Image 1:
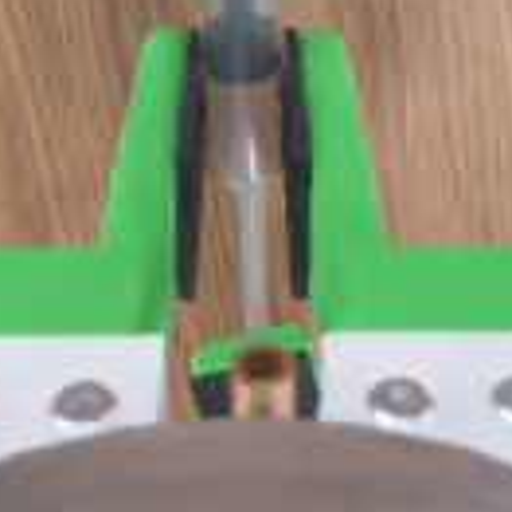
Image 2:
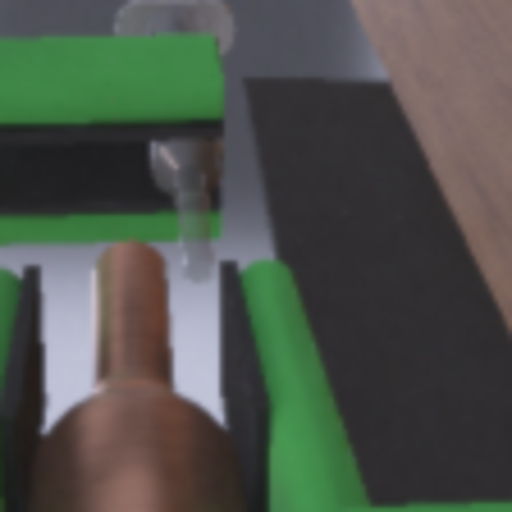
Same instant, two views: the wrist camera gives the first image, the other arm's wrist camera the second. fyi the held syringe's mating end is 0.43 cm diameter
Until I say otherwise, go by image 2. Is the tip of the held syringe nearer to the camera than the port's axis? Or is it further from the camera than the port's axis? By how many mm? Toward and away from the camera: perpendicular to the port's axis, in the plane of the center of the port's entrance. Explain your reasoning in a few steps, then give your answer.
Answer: Image 2: tip at (199, 271), port at (131, 270)
Image 1: tip at (256, 323), port at (261, 364)
Let g be the gap along the axis, d the offset away from image 2's camera, and s the offset to the right in image 2
s ≈ 8.1 mm
In image 2 it looks -0.3 mm out along the axis: 0.59 g - 0.8 d + 0.04 s = -0.3
In image 1 it looks 5.3 mm out along the axis: 0.78 g + 0.03 d + 0.63 s = 5.3
Solving: g = 0.2 mm, d = 0.9 mm
=> Further, 0.9 mm
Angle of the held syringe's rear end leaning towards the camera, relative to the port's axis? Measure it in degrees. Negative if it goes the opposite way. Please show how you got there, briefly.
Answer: Tip at (199, 271)
50 mm back along its center line: (180, 83)
If it were straight, that would be at (179, 77)
The difference has a component of 6.2 px further from the camera
At about 5.74 px/mm, that's 6.2 / 5.74 = 1.1 mm
Its rear end leans asin(1.1 / 50) = 1° that way, so its tip points nearer to the camera
=> -1
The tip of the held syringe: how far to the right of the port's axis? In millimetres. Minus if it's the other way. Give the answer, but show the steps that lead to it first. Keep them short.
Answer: Tip at (199, 271), port at (131, 270)
Gap along the axis ≈ 0.2 mm
Pushed straight in, it lands at (199, 272)
Its miss has a component of 67.8 px to the right
Scale that way ≈ 8.4 px/mm
Offset = 67.8 / 8.4 = 8.1 mm
=> 8.1
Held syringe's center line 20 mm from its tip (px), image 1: (249, 193)
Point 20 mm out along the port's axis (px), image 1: (257, 229)
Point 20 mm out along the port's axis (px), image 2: (128, 180)
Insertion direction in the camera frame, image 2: [0.05, 0.50, -0.87]
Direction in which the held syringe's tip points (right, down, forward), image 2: [0.04, 0.48, -0.88]
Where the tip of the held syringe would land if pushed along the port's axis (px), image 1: (256, 324)
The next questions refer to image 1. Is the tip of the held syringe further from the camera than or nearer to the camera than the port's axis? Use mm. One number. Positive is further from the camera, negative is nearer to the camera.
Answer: 8.1
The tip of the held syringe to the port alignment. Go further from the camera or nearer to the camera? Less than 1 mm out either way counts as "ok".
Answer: Nearer
